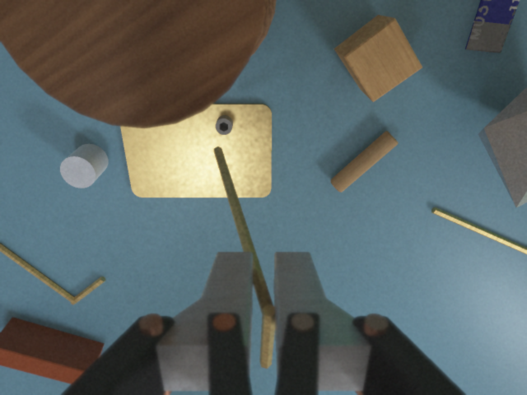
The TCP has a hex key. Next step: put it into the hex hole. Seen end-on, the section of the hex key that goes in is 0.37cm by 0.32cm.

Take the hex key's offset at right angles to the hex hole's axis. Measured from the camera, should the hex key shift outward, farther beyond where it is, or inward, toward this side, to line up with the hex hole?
Inward
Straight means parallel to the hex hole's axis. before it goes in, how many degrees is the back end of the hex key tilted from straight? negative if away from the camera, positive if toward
-9°
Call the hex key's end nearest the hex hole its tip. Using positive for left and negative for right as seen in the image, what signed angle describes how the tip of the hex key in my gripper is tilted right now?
19°
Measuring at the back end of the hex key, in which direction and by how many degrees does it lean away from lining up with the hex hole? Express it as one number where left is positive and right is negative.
-19°
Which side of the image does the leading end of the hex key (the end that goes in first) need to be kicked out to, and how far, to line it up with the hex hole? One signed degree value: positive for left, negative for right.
-19°
